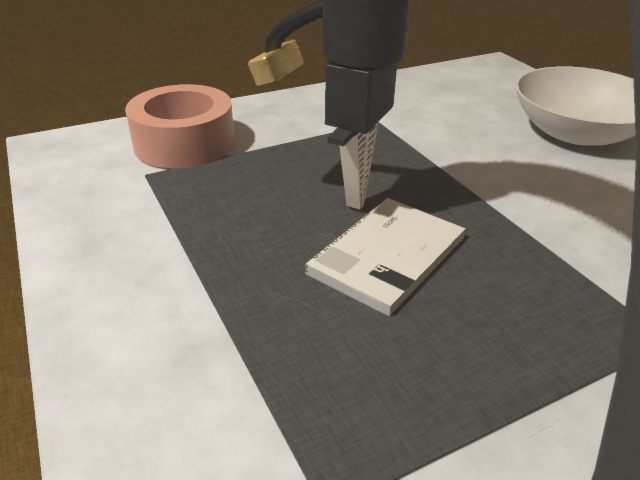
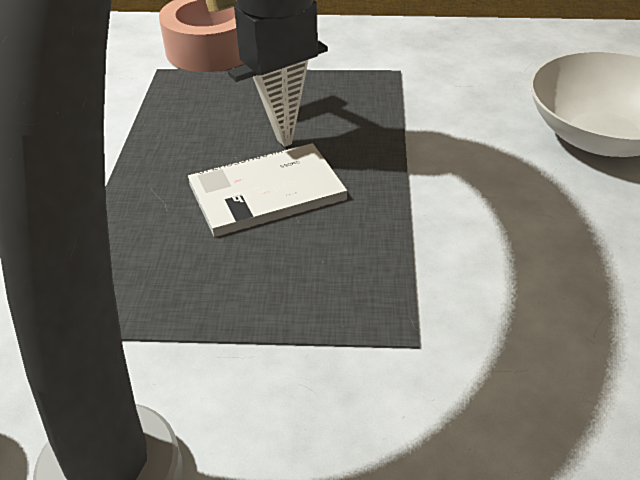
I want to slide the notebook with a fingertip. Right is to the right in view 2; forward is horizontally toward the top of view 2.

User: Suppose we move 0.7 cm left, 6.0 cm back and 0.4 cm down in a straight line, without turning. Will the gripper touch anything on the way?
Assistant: Yes
